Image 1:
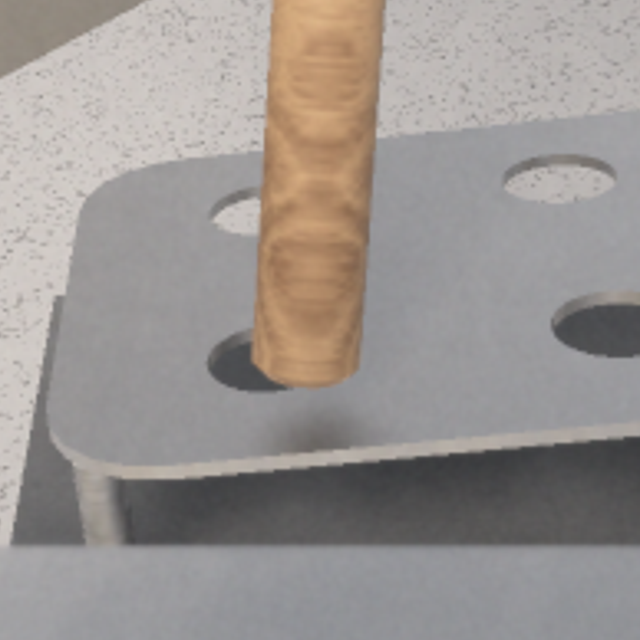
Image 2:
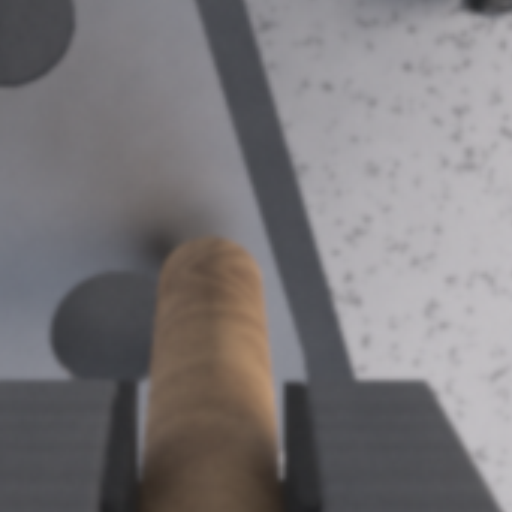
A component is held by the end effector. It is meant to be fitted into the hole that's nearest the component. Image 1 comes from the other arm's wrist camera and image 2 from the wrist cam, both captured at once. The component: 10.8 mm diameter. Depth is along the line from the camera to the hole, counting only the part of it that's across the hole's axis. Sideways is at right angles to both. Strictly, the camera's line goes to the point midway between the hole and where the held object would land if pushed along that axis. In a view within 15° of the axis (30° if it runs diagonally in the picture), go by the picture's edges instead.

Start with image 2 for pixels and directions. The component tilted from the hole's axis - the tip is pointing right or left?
right
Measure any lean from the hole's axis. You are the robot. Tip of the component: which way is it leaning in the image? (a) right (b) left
a
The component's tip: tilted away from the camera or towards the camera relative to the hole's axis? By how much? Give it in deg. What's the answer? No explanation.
away, 11°
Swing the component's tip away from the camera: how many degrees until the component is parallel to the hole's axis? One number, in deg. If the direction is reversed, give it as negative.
-11
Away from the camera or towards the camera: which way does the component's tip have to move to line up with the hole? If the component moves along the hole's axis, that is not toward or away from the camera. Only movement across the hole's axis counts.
away
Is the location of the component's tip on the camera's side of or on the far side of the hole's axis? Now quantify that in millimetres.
camera's side, 2.3 mm
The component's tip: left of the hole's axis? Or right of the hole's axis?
right
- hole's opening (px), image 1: [272, 357]
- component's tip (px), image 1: [305, 373]
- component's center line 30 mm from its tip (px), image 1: [323, 78]
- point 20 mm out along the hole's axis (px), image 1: [250, 187]
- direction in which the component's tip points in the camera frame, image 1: [-0.04, 0.98, 0.20]
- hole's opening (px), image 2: [114, 331]
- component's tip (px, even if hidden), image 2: [210, 283]
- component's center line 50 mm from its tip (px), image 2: [210, 469]
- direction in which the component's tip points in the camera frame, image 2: [0.00, -0.20, 0.98]
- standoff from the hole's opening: 4.3 mm
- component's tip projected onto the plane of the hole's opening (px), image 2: [202, 267]
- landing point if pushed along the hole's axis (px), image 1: [309, 409]
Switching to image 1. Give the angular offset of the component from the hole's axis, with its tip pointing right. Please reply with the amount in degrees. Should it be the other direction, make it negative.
-10
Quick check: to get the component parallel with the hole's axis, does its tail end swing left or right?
left
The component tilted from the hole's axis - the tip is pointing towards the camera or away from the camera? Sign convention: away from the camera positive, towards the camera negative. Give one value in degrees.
-10
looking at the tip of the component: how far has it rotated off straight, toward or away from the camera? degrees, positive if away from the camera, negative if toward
-10°
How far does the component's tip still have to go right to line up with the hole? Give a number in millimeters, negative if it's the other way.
-3.1
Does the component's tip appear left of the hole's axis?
no
